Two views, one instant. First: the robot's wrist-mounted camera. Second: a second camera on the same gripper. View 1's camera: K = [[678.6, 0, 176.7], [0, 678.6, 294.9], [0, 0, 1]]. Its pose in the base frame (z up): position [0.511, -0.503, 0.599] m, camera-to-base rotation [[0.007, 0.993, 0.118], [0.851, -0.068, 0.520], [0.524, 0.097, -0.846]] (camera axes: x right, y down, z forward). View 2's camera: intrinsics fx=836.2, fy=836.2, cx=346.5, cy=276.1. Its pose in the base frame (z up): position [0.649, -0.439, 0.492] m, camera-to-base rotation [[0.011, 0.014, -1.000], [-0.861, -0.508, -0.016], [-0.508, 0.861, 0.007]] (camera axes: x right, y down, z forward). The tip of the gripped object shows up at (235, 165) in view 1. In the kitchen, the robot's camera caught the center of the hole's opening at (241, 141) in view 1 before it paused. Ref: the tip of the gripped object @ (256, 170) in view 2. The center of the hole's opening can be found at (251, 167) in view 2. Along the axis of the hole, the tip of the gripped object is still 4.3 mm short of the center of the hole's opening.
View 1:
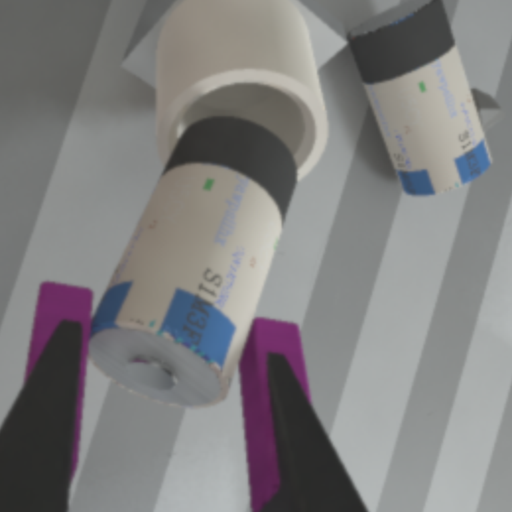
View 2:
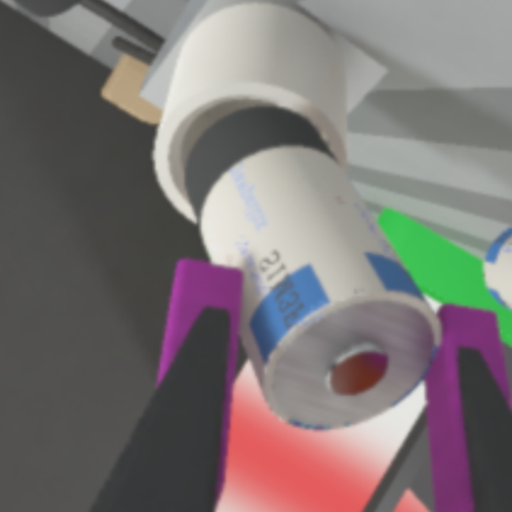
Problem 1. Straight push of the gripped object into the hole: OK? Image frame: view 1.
Not yet. Tilt the gripped object's back end 20 degrees right, pivoting on its tip. Move the gripped object 1.7 mm right and 2.3 mm to the near side. Then guide it straight in.
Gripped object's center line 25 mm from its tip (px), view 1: (199, 256)
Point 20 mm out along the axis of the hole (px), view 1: (249, 213)
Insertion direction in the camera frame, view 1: [-0.02, -0.81, 0.58]
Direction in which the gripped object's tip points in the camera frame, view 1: [0.32, -0.79, 0.53]
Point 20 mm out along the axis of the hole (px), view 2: (243, 238)
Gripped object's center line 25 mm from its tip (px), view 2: (299, 255)
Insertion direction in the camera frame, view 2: [-0.01, -0.69, 0.73]
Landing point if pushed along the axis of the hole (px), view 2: (258, 156)
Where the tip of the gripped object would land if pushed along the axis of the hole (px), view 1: (234, 151)

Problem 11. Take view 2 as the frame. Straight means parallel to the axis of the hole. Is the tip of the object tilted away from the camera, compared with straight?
Yes

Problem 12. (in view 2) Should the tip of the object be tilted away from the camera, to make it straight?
No
